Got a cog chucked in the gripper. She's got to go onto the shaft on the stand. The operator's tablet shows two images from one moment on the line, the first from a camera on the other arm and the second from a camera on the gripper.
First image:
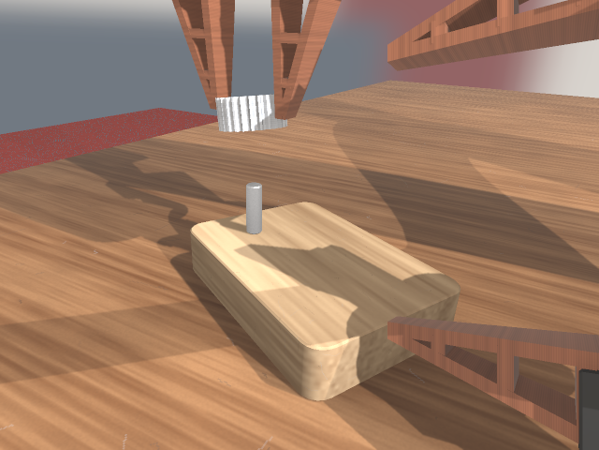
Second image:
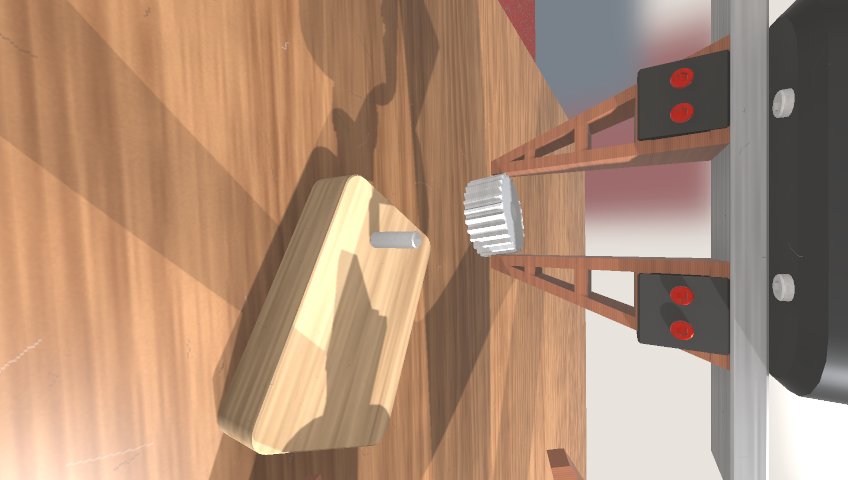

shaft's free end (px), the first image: (254, 184)
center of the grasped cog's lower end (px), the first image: (253, 128)
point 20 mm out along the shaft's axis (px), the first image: (253, 131)
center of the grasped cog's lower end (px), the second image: (478, 219)
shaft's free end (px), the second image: (417, 239)
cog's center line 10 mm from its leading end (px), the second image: (507, 213)
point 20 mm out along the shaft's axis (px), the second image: (470, 239)
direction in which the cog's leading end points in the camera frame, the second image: [-0.86, 0.15, 0.48]
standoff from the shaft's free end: 18.7 mm
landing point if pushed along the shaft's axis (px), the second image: (431, 220)
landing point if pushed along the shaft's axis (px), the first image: (253, 174)

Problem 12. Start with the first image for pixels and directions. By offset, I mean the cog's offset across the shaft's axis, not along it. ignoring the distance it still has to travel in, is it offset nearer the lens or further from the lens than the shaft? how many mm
further from the lens, 12.0 mm

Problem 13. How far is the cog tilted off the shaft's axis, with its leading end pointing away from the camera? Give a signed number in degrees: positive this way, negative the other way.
-7

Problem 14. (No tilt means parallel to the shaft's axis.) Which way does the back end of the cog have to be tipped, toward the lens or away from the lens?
Toward the lens

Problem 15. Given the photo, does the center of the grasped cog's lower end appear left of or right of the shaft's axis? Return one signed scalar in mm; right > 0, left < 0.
-0.1

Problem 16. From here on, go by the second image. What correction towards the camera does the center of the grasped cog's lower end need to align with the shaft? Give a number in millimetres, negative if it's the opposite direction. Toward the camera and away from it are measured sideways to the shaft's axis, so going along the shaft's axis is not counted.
10.0

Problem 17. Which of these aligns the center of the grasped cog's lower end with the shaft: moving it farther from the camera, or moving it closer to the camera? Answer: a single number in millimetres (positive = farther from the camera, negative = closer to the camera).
-10.0
